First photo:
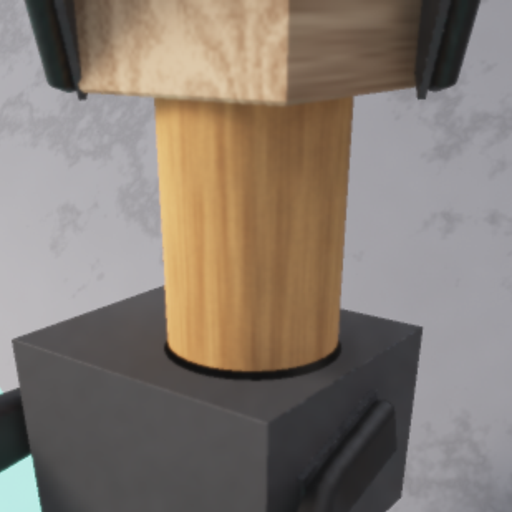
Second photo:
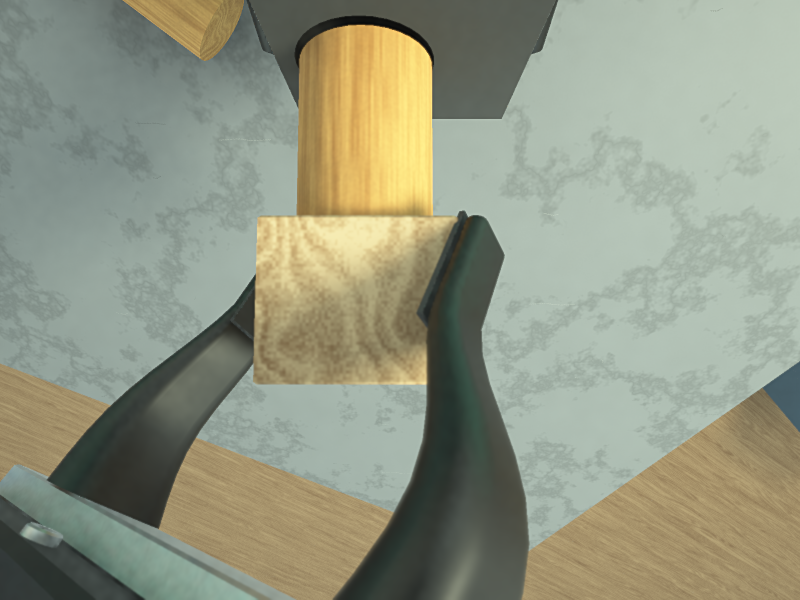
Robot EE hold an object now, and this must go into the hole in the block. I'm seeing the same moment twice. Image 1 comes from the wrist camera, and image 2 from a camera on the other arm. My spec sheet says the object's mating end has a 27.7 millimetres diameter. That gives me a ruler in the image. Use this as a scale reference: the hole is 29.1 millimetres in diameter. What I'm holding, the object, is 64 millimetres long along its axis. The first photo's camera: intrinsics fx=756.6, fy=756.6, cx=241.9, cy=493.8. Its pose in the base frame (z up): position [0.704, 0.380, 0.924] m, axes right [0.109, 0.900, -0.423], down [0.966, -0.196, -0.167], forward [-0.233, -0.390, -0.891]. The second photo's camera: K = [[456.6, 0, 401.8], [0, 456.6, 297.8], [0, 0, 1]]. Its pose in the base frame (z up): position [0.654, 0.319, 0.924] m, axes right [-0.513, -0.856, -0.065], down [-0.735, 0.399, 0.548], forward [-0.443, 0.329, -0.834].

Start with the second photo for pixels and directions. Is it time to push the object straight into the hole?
Yes. It's lined up and straight, so push it straight in.
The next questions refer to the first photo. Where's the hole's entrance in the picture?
[252, 345]
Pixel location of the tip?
[252, 337]
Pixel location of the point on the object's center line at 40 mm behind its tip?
[253, 55]
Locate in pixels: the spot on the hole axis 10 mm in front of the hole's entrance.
[253, 284]
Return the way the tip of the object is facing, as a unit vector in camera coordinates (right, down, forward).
[0.00, 0.85, 0.53]
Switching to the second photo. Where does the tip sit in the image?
[366, 69]
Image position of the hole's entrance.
[365, 63]
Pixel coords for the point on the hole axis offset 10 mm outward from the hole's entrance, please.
[364, 109]
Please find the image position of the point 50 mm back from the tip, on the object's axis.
[364, 305]
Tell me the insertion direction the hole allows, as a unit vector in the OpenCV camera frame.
[0.00, -1.00, 0.08]
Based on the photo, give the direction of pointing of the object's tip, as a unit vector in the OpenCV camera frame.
[0.00, -1.00, 0.08]
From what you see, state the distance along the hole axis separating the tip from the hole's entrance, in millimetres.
1 mm
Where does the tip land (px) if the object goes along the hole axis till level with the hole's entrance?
[366, 64]
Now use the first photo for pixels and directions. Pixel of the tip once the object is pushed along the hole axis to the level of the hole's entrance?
[252, 344]
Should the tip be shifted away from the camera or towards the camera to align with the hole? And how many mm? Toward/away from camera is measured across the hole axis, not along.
0 mm
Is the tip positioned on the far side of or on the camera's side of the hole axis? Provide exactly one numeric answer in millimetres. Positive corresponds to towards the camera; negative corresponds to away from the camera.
0
